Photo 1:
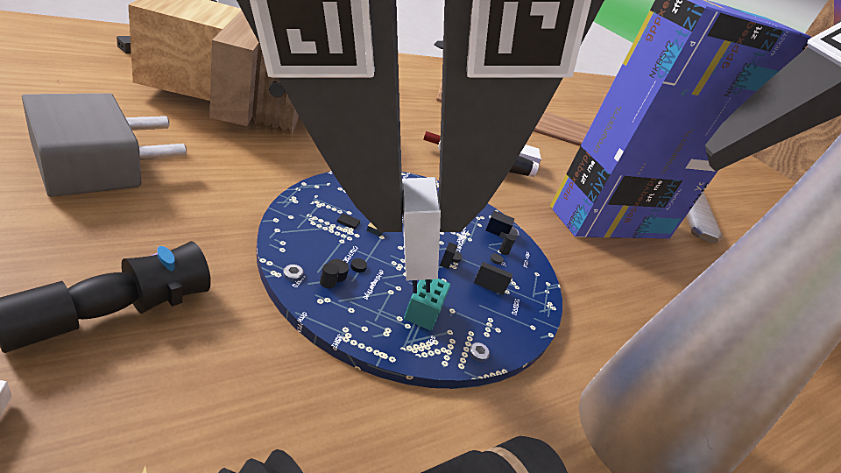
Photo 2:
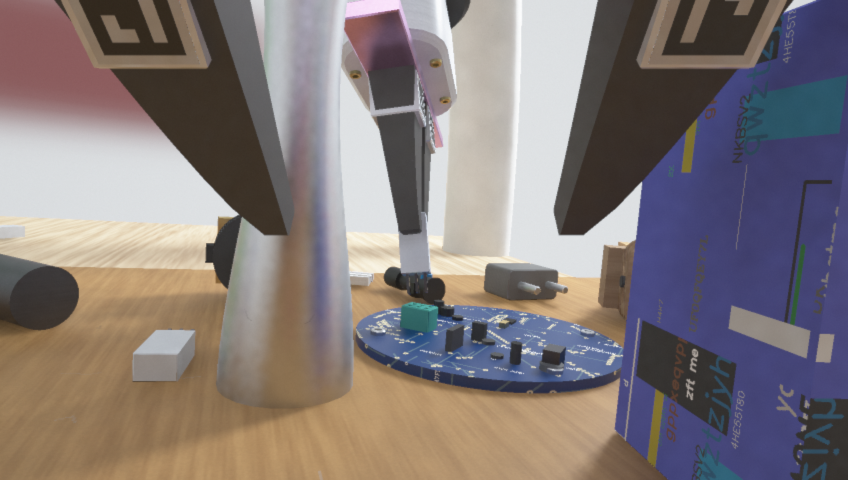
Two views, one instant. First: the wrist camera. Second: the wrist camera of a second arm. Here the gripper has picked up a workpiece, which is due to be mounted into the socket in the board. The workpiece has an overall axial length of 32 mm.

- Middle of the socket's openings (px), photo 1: (431, 289)
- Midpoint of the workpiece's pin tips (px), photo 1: (420, 280)
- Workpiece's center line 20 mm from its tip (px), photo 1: (420, 230)
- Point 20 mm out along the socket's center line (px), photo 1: (453, 234)
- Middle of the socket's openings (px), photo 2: (419, 305)
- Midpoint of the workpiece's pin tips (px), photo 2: (417, 293)
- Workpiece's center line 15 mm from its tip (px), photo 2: (415, 256)
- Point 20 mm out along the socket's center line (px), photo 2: (423, 255)
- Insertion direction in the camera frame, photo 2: [-0.07, 0.99, 0.10]
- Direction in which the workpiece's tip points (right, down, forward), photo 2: [0.07, 0.98, -0.20]
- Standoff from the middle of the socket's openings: 0.0041 m
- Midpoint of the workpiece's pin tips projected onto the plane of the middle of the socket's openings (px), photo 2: (416, 303)
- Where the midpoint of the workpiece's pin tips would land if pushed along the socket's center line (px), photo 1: (416, 291)

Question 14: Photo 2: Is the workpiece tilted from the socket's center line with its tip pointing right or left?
Right

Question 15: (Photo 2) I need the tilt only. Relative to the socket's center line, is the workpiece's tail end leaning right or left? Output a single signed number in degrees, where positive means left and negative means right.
+8.3

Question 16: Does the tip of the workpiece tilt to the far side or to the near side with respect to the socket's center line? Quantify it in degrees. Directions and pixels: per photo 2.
Near side, 17.0°

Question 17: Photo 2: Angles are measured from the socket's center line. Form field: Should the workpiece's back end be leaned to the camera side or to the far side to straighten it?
The back end should be leaned 17.0° to the camera side.

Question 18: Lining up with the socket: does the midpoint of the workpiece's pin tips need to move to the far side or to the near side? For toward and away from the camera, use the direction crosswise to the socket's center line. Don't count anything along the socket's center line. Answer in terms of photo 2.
Near side

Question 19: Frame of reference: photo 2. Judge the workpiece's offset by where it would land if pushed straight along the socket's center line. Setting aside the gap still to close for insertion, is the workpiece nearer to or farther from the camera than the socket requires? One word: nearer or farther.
farther

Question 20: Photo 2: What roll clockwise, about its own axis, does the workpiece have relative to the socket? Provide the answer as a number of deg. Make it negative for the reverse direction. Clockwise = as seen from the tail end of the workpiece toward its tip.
-22.4

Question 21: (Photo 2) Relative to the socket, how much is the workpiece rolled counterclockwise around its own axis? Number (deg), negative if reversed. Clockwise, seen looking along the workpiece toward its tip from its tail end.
+22.4
